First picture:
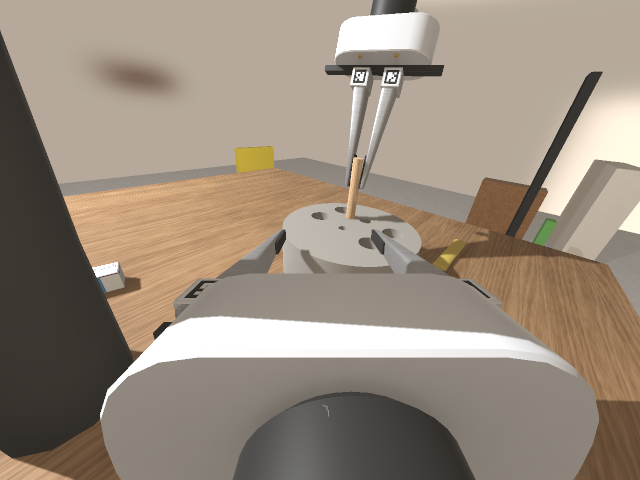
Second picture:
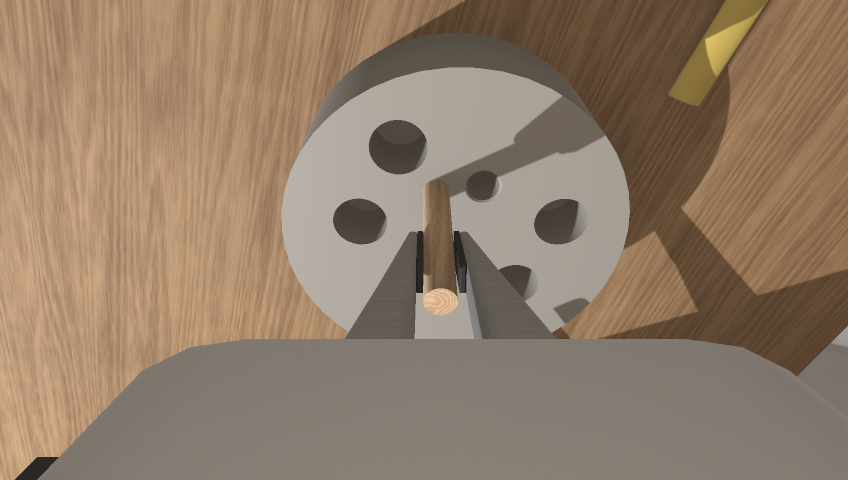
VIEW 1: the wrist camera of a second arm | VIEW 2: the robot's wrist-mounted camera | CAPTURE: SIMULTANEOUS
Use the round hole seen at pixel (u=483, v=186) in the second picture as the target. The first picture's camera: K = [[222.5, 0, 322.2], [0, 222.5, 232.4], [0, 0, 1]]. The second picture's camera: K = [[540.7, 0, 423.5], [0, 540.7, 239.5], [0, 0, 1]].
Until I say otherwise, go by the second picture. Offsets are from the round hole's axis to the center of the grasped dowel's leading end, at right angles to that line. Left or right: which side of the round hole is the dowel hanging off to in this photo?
left
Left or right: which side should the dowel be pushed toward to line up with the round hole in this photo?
right
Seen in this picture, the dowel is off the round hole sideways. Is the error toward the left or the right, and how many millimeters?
Toward the left, 18.9 mm
